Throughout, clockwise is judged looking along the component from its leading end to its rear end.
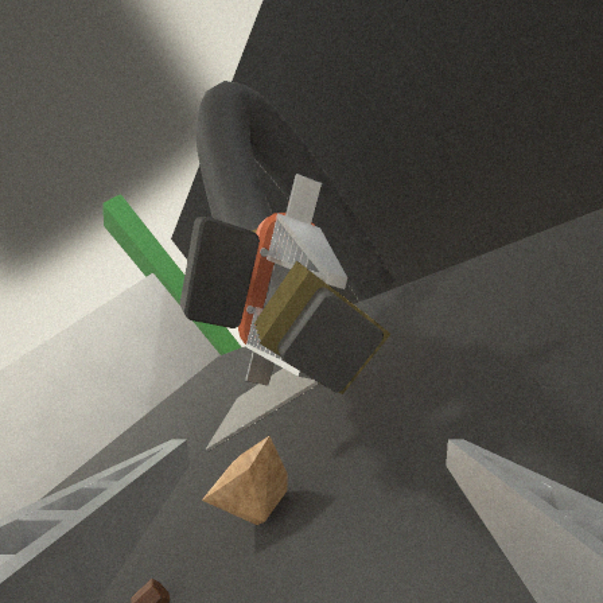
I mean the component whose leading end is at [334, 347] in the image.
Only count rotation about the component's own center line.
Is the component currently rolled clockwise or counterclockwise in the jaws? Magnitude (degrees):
clockwise, 19°
